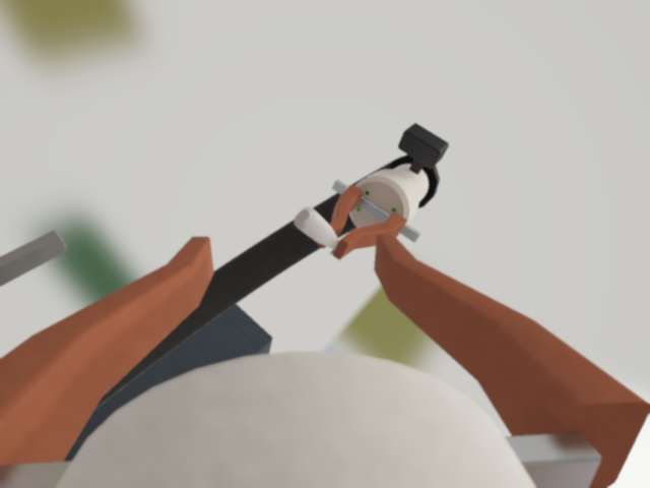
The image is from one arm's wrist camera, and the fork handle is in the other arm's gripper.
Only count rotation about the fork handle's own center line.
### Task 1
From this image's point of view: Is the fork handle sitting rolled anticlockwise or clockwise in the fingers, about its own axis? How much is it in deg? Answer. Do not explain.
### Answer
Clockwise, 13°

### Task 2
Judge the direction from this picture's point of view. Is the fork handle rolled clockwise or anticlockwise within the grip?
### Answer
Clockwise
